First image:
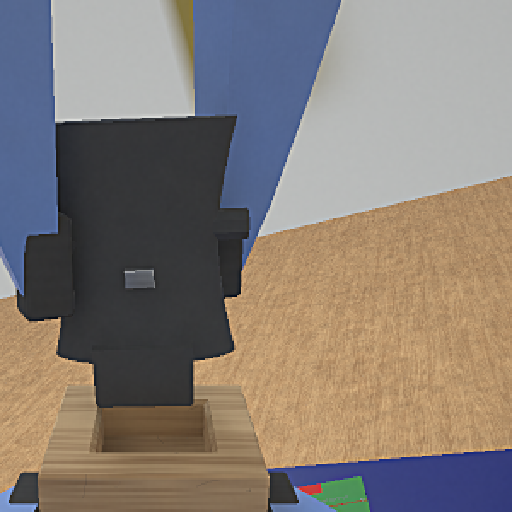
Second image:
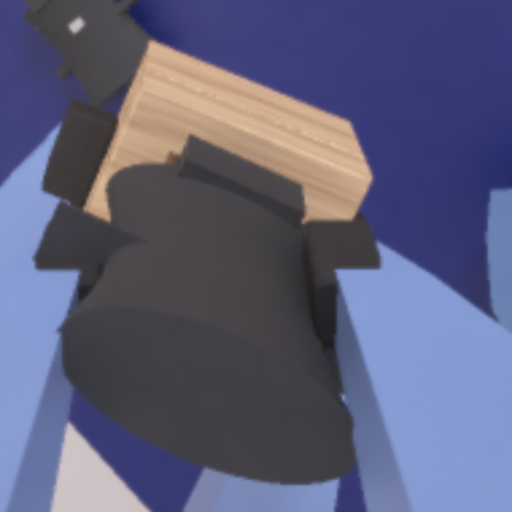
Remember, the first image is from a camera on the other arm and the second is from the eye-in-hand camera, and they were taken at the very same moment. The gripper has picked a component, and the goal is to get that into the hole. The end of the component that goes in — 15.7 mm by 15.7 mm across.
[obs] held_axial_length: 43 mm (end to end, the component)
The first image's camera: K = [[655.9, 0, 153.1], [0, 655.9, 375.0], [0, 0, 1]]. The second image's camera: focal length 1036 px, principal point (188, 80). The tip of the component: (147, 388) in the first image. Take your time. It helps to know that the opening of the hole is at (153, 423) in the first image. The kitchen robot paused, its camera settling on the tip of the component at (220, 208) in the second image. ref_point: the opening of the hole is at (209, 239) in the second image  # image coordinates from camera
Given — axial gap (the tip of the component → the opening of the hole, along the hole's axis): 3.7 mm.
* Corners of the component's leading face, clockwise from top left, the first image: (107, 372), (189, 370), (191, 405), (98, 407)
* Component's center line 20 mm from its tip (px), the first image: (141, 273)
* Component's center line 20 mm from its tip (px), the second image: (215, 280)
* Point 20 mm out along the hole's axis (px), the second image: (209, 314)
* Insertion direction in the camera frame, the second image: [0.02, -0.29, 0.96]
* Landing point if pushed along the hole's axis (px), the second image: (219, 197)
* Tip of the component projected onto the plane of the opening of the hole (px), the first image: (147, 407)
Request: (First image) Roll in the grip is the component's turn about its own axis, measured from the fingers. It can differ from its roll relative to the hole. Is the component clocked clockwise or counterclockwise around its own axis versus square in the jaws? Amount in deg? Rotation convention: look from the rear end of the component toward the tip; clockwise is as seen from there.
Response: 25 degrees clockwise
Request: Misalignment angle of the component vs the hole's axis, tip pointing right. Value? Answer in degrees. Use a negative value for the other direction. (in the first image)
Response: 2
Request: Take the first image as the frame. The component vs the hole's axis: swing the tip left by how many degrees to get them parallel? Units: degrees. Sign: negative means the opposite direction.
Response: 2
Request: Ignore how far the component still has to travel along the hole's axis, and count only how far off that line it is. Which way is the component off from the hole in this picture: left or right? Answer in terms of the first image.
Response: left
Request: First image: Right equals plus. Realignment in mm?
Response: 1 mm
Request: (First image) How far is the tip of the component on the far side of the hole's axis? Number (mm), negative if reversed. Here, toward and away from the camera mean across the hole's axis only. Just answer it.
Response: 6
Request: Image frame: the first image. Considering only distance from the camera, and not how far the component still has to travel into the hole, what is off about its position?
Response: It is too far from the camera
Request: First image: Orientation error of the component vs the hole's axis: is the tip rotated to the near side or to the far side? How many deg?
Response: 0 degrees
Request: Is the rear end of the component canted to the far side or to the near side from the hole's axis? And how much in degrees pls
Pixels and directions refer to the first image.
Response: 0 degrees
